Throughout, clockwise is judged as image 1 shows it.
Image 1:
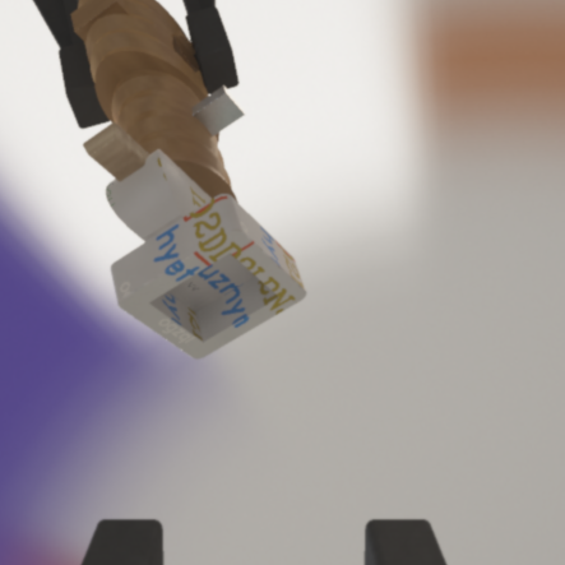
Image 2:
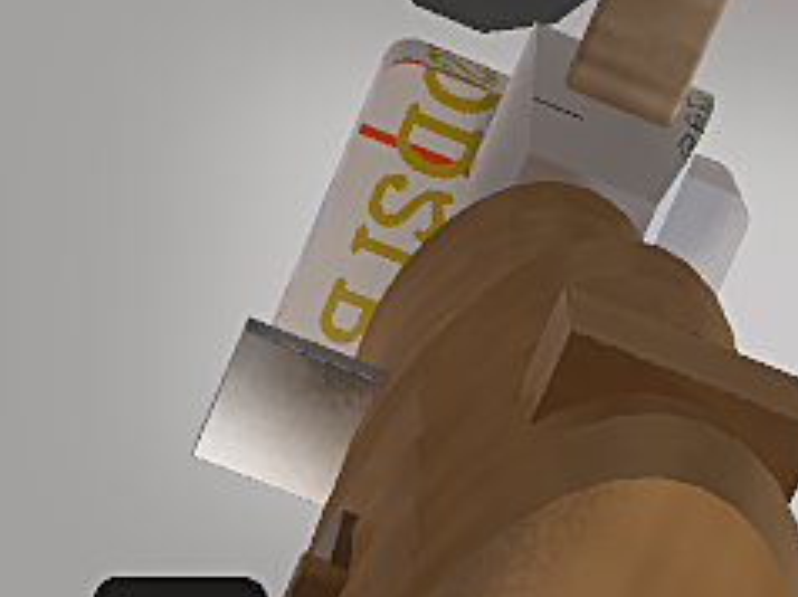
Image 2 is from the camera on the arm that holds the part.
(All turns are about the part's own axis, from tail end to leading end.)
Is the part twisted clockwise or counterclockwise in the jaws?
counterclockwise
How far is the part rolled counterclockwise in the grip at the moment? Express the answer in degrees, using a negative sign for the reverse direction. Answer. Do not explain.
22.9
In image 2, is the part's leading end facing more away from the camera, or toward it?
away
